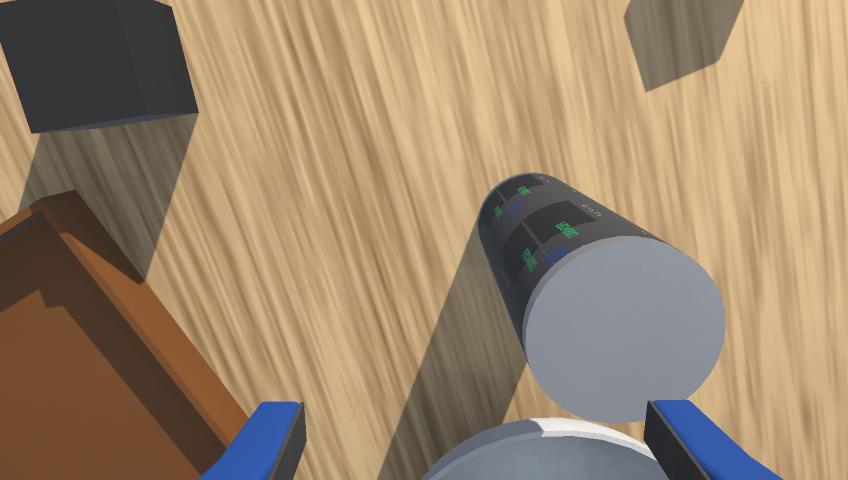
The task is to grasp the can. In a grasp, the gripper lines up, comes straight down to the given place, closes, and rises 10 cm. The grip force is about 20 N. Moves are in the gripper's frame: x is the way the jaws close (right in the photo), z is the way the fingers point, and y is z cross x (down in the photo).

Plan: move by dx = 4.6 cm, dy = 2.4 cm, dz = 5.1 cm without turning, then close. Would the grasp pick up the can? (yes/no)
no
